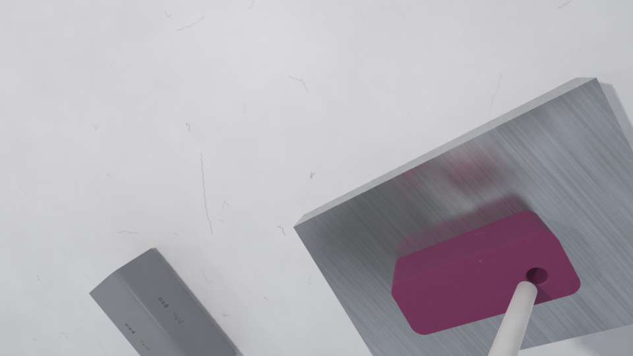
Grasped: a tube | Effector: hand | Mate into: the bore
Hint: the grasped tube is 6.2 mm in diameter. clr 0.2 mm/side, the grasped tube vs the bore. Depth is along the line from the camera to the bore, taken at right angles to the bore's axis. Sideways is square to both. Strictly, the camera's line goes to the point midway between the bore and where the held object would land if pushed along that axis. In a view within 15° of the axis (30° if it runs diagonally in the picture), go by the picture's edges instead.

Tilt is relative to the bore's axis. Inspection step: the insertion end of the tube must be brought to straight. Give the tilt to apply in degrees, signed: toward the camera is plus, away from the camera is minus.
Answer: 12.8°
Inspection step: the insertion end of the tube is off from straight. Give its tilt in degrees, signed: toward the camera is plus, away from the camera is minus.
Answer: -12.8°
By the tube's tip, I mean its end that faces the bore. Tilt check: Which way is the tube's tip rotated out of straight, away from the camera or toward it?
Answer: The tip is rotated 12.8° away from the camera.
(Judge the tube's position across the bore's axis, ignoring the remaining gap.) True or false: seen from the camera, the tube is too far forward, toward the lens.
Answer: False
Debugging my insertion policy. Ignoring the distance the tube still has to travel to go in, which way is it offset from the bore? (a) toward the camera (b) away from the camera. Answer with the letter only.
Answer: b
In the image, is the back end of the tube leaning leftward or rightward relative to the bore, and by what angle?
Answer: Leftward, 18.9°
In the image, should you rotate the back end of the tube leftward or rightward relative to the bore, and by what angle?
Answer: Rightward, 18.9°
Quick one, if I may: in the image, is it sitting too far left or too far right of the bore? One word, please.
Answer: left
